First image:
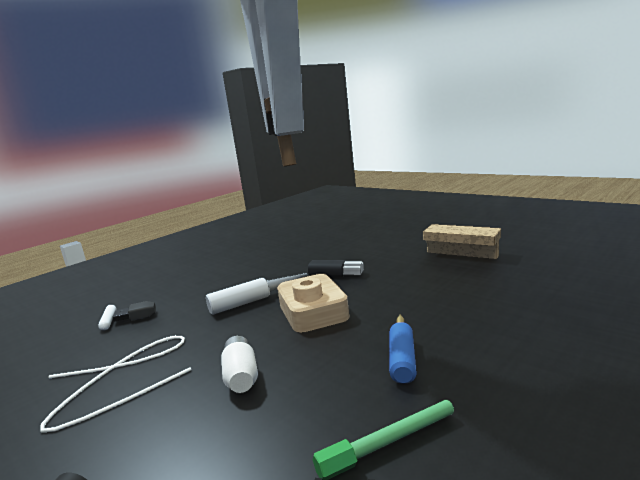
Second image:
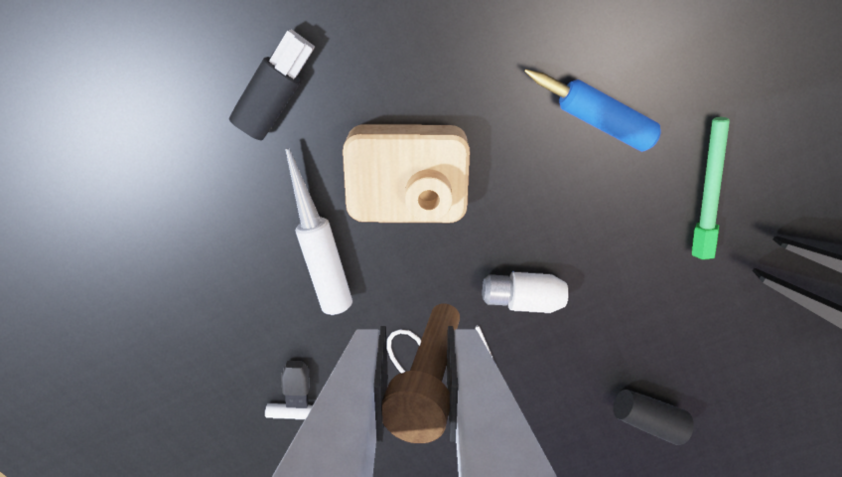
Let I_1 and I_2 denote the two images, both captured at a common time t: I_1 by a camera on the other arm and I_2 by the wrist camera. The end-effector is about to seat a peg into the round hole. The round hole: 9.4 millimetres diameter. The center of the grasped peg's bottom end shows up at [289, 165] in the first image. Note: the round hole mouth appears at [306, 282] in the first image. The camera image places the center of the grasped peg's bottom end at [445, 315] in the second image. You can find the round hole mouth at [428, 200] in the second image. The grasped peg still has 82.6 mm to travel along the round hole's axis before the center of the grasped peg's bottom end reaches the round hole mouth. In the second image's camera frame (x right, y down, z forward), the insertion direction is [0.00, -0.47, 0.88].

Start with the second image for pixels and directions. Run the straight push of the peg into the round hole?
Not yet. Tilt the peg's tail end 12.8 deg right, pivoting on its leading end. Shift the peg 4.1 mm left and 1.7 mm towards the camera. Then push it straight in.
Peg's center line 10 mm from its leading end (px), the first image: [286, 149]
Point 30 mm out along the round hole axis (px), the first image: [300, 242]
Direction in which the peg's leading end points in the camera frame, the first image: [0.18, 0.98, 0.09]
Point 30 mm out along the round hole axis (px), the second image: [429, 231]
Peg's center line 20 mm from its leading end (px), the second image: [431, 358]
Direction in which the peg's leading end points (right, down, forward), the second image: [0.22, -0.46, 0.86]
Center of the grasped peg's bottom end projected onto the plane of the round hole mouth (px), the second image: [438, 203]
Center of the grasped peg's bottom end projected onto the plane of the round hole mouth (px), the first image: [306, 285]
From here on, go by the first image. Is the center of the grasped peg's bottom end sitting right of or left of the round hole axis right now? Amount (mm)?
0.5 mm left
